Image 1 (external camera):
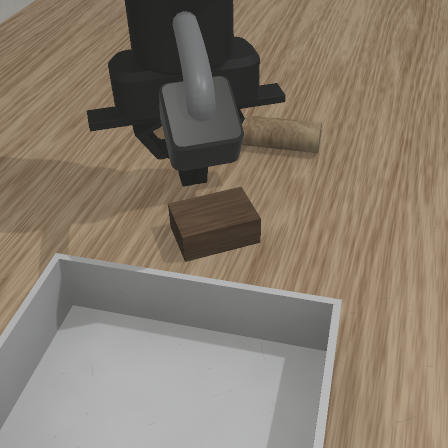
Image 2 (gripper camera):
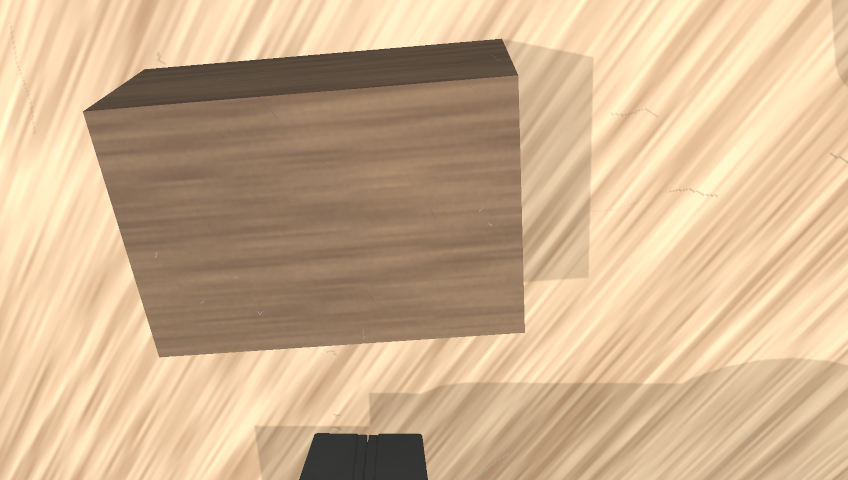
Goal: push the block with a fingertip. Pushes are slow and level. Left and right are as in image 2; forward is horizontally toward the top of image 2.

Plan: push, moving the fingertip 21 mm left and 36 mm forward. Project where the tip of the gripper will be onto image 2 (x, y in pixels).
[224, 289]

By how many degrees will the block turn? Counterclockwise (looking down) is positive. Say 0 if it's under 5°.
-19
